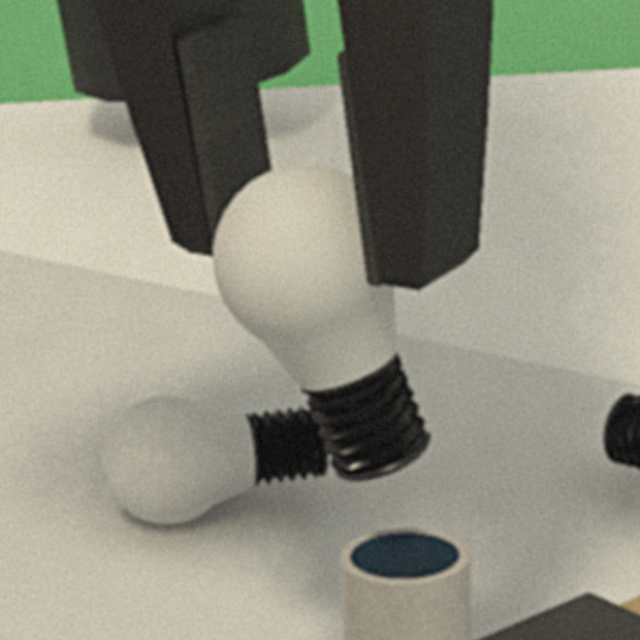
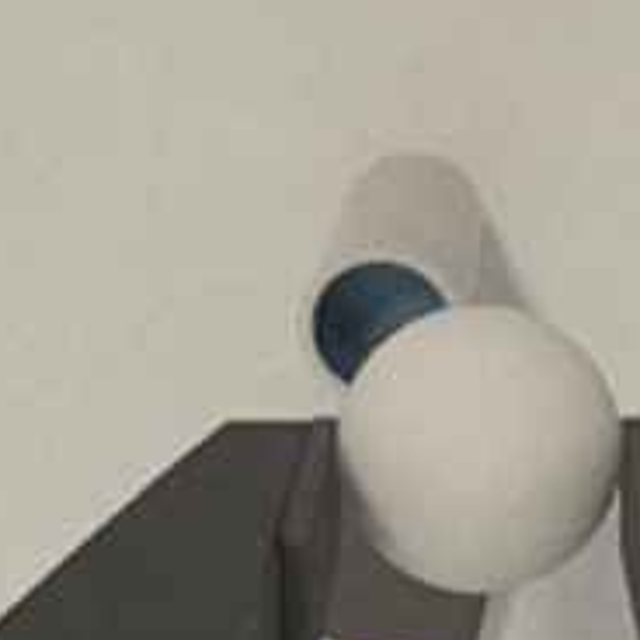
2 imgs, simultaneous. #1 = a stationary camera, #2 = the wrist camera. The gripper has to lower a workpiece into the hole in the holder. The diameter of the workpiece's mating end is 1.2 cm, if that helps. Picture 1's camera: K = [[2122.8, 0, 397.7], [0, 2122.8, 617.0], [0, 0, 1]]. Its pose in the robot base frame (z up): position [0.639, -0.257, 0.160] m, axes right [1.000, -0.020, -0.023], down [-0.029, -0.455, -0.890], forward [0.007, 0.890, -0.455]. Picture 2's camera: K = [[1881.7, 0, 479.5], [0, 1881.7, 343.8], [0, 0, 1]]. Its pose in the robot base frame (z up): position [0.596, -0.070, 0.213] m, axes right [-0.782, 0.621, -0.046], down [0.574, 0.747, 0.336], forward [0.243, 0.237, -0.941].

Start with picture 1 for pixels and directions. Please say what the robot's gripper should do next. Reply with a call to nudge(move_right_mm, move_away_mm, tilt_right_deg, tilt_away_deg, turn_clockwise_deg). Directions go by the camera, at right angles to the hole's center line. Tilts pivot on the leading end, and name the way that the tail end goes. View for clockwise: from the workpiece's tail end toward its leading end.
nudge(2.1, -4.0, 18, 0, 0)
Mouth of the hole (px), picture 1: x=404, y=555
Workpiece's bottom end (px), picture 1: x=383, y=457
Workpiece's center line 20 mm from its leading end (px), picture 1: x=321, y=299
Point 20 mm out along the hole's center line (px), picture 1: x=401, y=391
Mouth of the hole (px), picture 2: x=381, y=328
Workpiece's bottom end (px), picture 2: x=419, y=391
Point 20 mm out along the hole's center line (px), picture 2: x=357, y=412
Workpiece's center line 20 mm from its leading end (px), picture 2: x=466, y=435
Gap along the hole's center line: 11 mm
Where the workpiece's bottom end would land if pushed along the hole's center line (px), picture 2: x=428, y=348
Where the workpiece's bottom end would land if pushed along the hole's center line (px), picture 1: x=386, y=541
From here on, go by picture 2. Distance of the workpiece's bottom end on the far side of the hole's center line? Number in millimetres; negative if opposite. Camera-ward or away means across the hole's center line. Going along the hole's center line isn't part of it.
1
